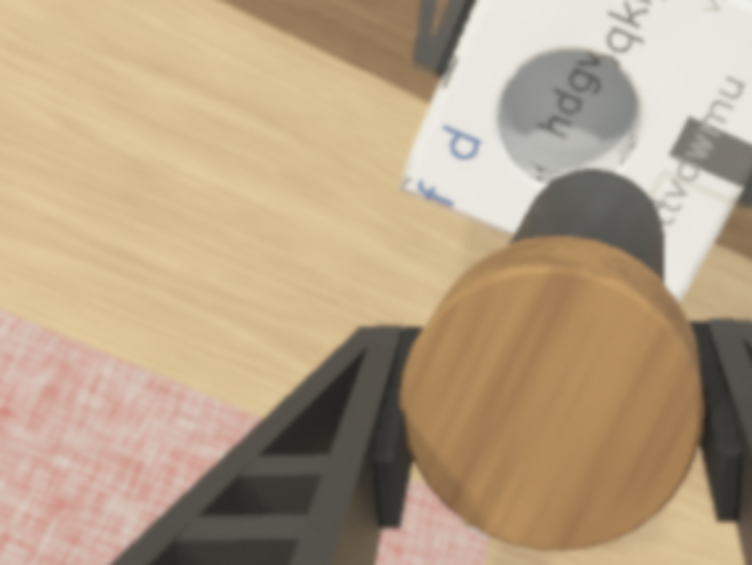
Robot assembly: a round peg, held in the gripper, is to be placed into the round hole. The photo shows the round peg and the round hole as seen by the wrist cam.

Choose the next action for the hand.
Tilt the round peg's rear end 5° to the right and 10° further from the camera, pivoting on its tip. Move the round peg 2.1 mm to the left and 3.9 mm nearer to the camera. Then slide it straight in.
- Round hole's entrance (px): [569, 121]
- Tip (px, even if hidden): [593, 235]
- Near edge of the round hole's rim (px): [563, 50]
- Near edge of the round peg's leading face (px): [589, 180]
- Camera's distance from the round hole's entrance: 20.1 cm
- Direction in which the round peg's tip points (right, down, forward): [0.09, -0.23, 0.97]
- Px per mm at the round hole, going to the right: 5.9
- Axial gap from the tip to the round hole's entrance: 42.1 mm
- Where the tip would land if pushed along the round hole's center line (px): [583, 142]
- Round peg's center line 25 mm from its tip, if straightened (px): [601, 315]
